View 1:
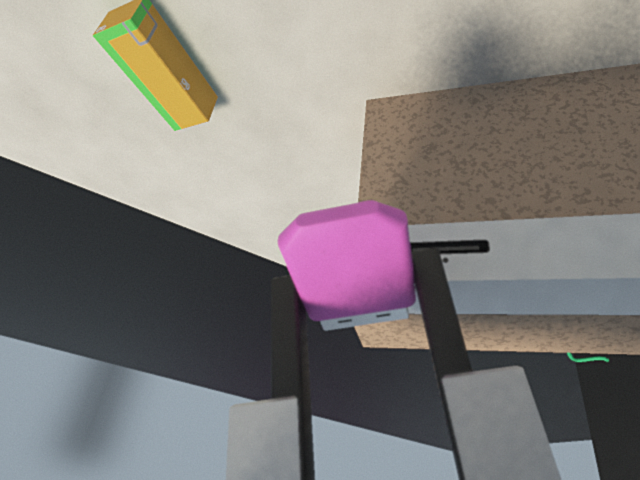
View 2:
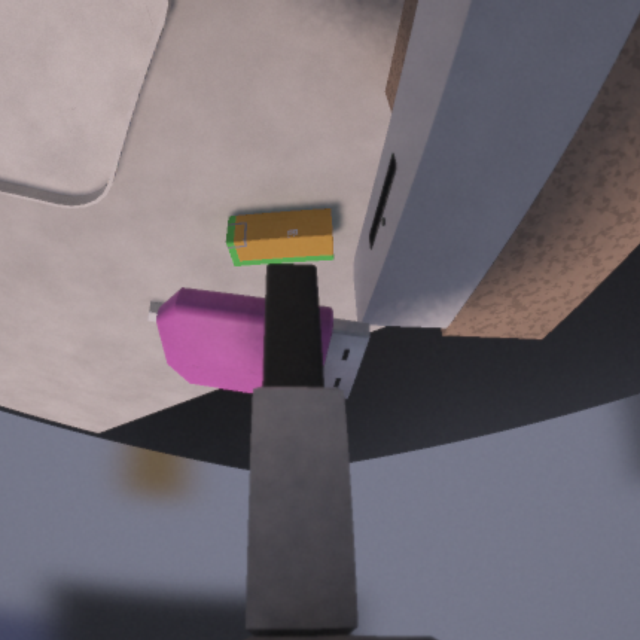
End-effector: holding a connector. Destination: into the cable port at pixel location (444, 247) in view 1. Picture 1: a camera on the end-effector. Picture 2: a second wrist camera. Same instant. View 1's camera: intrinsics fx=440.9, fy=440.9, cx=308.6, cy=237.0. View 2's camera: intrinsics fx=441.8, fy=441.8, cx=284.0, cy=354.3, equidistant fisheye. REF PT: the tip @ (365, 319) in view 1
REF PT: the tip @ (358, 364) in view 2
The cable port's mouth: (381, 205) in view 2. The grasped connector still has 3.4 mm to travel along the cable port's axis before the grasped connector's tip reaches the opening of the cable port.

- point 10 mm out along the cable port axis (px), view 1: (444, 231)
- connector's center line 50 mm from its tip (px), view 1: (336, 214)
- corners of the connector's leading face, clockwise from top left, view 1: (322, 319), (407, 307), (409, 318), (323, 331)
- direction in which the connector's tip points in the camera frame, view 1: [0.24, 0.67, 0.71]
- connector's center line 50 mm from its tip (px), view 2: (166, 337)
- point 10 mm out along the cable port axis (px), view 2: (340, 202)
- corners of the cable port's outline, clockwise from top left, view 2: (393, 151), (396, 166), (371, 251), (369, 236)
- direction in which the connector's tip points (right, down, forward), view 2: [0.99, 0.14, -0.02]
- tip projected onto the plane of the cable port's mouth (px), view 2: (370, 364)
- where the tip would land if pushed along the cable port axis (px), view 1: (366, 323)

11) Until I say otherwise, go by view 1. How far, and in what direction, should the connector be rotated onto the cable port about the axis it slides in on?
11 degrees clockwise

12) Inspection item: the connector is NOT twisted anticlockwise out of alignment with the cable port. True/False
False

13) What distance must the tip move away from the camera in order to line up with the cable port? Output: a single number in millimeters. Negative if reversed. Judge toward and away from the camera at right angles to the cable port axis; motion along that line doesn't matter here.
25.1

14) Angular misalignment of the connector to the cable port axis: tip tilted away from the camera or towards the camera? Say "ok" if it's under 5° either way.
towards

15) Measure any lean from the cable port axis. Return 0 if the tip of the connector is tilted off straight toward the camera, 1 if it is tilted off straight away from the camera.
0

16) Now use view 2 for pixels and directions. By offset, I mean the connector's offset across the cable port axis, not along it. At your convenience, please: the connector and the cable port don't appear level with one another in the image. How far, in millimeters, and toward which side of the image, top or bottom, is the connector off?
Toward the bottom, 39.4 mm

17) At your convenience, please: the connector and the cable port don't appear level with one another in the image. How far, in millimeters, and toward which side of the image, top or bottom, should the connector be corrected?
Toward the top, 39.4 mm

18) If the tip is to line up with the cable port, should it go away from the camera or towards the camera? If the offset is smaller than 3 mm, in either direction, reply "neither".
towards

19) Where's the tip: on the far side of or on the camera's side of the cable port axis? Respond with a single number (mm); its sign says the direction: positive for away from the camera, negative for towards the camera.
5.6
